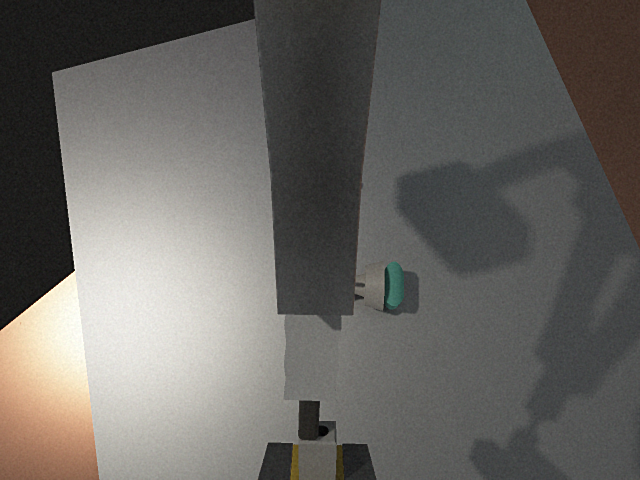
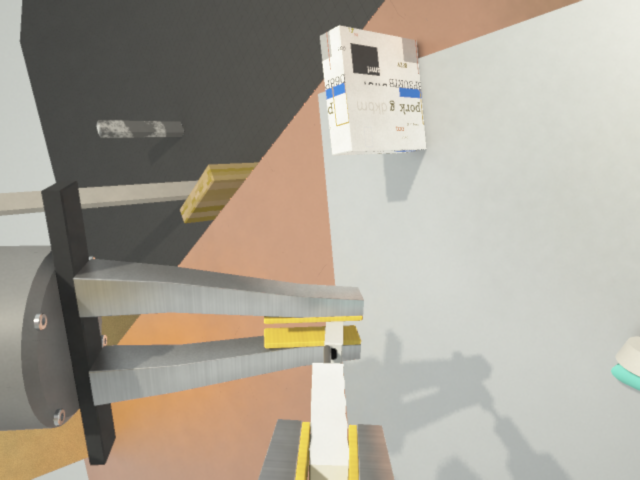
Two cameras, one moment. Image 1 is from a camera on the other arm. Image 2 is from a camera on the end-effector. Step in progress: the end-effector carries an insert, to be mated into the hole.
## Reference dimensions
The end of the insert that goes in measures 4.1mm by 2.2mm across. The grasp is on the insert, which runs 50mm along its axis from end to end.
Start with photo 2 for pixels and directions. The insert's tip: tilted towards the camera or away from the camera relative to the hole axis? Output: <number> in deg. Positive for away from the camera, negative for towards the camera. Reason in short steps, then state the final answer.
If it were straight, the insert would be seen about 33° from end-on
It's seen about 35° from end-on
Its tail end leans 35 - 33 = 2° away from the camera, so its tip points towards the camera
=> -2
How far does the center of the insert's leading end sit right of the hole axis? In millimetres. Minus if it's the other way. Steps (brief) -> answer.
Tip at [327, 350], hole at [333, 353]
Gap along the axis ≈ 0.9 mm
Pushed straight in, it lands at [327, 348]
Its miss has a component of 6.3 px left
Scale that way ≈ 3.05 px/mm
Offset = 6.3 / 3.05 = 2.1 mm
=> -2.1
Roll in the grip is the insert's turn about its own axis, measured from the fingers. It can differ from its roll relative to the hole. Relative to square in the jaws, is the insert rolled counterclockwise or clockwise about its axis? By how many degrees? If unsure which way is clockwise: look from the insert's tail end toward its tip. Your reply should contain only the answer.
0 deg
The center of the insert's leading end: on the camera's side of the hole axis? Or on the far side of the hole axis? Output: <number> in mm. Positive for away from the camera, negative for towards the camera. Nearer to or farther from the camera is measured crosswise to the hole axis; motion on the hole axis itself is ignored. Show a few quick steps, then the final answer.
Photo 2: tip at [327, 350], hole at [333, 353]
Photo 1: tip at [308, 436], hole at [317, 430]
Let g be the gap along the axis, d the offset away from photo 2's camera, and s the offset to the right in photo 2
s ≈ -2.1 mm
In photo 2 it looks -1.1 mm out along the axis: 0.55 g + 0.84 d + 0.01 s = -1.1
In photo 1 it looks -1.0 mm out along the axis: 0.65 g - 0.01 d + 0.76 s = -1.0
Solving: g = 0.9 mm, d = -1.9 mm
=> -1.9
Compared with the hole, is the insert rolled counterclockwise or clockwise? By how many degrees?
0 deg
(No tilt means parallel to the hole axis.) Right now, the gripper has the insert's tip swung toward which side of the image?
Left
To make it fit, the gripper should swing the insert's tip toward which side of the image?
Right
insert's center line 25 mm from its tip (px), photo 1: [312, 334]
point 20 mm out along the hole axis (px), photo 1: [318, 356]
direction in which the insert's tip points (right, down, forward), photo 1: [-0.03, 0.91, 0.42]
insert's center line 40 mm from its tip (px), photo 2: [328, 444]
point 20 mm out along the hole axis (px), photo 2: [331, 392]
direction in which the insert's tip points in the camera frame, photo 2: [0.02, -0.37, 0.93]
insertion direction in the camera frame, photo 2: [0.06, -0.34, 0.94]
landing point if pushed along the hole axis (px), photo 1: [308, 439]
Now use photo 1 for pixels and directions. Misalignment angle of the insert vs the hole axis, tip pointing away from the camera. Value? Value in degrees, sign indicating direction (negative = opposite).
-2
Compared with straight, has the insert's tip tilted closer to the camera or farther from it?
Closer to the camera.
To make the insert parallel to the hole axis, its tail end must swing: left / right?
left
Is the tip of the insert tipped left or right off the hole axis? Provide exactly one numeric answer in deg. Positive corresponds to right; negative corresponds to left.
-2
